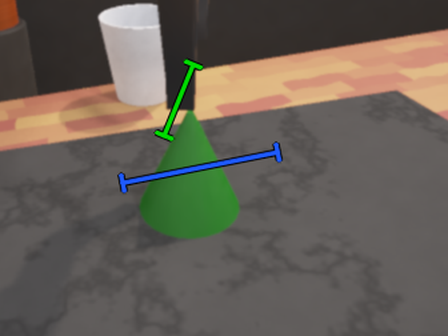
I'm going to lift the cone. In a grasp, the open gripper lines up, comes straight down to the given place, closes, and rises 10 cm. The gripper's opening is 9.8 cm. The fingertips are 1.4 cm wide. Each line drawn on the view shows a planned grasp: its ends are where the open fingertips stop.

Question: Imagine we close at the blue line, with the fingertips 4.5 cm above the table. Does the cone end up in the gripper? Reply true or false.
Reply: false
